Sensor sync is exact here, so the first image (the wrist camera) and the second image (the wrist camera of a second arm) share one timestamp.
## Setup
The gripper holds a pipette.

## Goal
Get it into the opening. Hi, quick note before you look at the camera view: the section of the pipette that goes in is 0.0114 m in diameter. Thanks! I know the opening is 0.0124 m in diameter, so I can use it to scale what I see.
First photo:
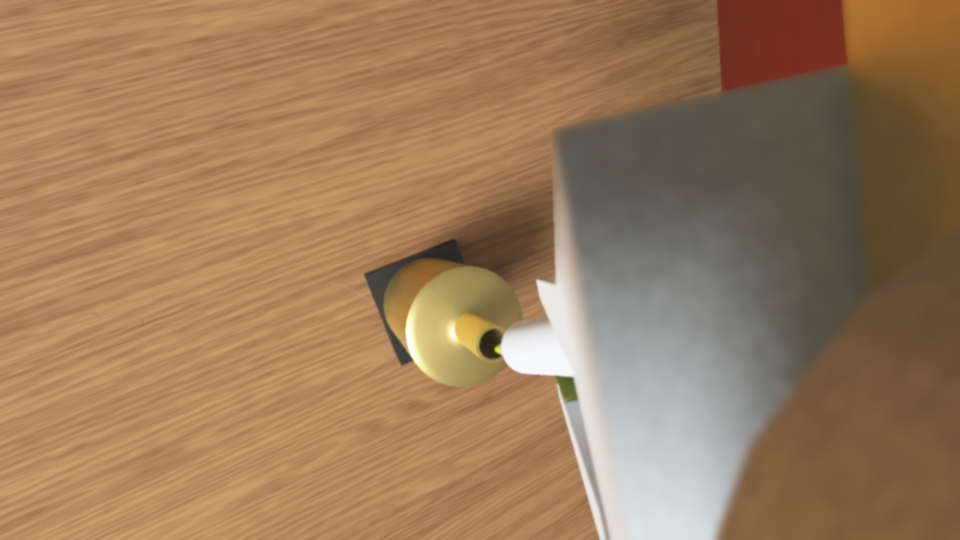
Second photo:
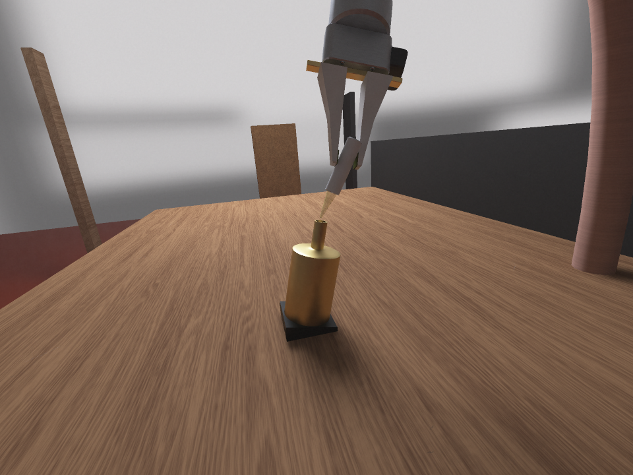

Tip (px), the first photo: [497, 349]
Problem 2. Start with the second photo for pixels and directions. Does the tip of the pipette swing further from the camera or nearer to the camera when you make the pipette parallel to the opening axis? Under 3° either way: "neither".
neither
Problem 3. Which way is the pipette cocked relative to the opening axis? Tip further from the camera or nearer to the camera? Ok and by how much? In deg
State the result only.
Nearer, 2°
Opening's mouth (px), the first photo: [493, 344]
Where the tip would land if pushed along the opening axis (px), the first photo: [494, 346]
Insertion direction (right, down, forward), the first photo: [-0.32, -0.07, 0.94]
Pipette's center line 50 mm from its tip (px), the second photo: [338, 176]
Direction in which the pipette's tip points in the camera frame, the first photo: [-0.25, 0.19, 0.95]
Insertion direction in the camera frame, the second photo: [-0.14, 0.96, 0.25]
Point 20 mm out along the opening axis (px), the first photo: [513, 356]
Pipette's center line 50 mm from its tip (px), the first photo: [548, 344]
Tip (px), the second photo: [320, 217]
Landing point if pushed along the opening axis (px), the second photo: [320, 221]
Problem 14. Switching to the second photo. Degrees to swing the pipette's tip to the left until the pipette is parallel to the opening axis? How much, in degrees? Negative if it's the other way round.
-15
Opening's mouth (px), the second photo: [321, 221]
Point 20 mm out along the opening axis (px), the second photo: [323, 204]
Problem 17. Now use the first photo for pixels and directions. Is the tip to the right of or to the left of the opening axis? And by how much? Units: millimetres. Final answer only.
Right, 0.2 mm
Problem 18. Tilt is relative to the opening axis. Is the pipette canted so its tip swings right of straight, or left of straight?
Right
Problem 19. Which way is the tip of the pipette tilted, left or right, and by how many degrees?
Right, 3 degrees
